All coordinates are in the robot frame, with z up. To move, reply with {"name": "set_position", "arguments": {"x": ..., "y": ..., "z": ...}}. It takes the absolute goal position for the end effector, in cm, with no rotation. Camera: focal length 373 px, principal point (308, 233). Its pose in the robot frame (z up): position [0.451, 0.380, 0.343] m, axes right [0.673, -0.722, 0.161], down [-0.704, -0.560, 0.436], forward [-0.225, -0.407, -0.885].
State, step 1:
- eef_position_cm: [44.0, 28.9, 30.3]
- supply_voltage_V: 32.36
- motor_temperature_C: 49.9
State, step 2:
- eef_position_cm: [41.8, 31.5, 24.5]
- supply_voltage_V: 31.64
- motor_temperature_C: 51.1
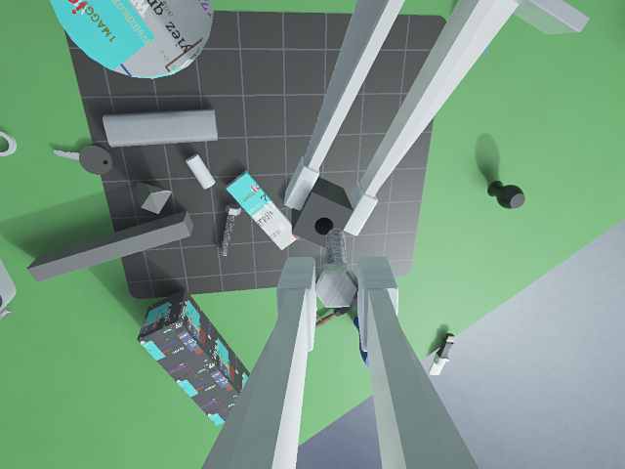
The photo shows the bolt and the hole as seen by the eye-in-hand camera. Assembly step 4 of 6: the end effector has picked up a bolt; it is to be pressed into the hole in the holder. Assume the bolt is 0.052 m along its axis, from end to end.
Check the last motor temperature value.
51.1 C
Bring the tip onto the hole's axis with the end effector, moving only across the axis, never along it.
{"name": "set_position", "arguments": {"x": 41.3, "y": 31.5, "z": 24.5}}
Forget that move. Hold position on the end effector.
{"name": "set_position", "arguments": {"x": 41.8, "y": 31.5, "z": 24.5}}
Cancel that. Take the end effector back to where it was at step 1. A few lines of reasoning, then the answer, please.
Now at [41.8, 31.5, 24.5]
Move by [2.2, -2.6, 5.8]
x: 41.8 + 2.2 = 44.0
y: 31.5 - 2.6 = 28.9
z: 24.5 + 5.8 = 30.3
Answer: {"name": "set_position", "arguments": {"x": 44.0, "y": 28.9, "z": 30.3}}
